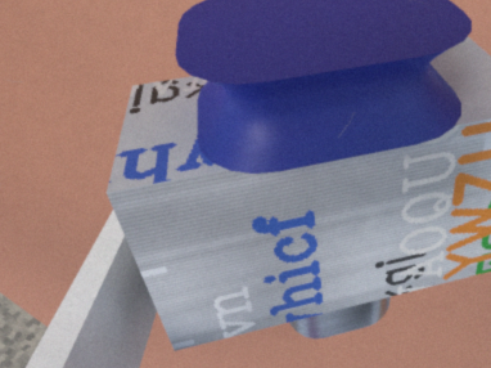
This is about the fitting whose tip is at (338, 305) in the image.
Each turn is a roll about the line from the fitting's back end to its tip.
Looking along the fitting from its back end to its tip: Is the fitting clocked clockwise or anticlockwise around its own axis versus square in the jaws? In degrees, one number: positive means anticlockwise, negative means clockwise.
13
